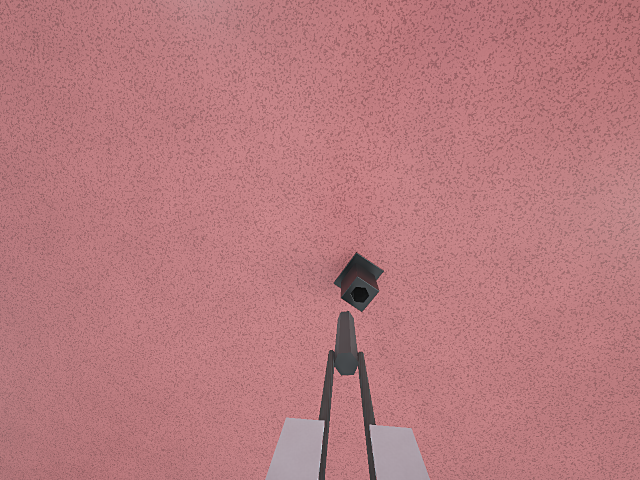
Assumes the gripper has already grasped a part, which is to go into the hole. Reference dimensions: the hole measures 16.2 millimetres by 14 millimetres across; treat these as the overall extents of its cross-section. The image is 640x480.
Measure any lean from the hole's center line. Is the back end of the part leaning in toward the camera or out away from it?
toward

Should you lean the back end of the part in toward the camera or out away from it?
away

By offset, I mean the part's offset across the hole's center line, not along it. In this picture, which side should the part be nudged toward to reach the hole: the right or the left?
It should be nudged toward the right.

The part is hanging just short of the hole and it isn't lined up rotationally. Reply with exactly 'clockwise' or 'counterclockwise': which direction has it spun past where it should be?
counterclockwise

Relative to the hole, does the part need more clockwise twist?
Yes.

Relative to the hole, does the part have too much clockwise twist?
No.

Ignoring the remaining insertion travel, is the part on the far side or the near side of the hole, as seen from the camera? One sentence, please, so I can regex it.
It is on the far side.
